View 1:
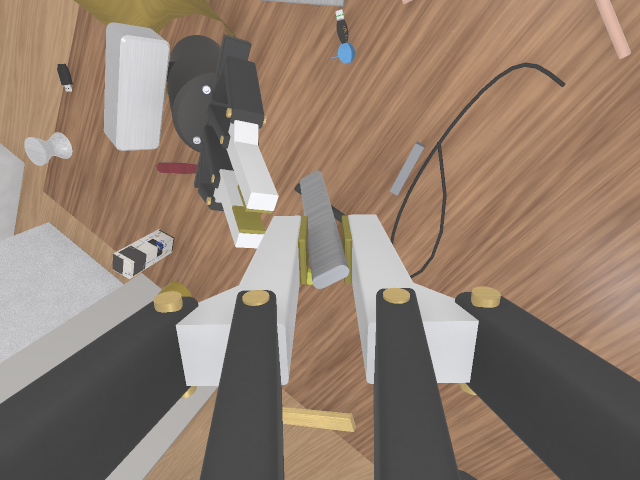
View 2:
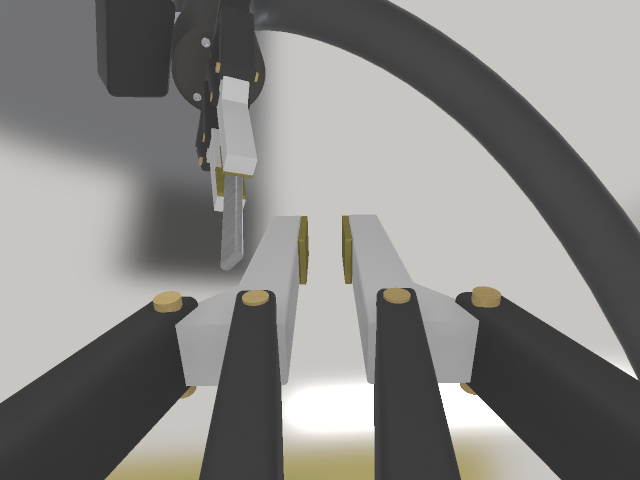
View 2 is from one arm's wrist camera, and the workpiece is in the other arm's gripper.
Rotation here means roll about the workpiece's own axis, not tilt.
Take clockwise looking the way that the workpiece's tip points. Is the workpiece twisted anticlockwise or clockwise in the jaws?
Anticlockwise
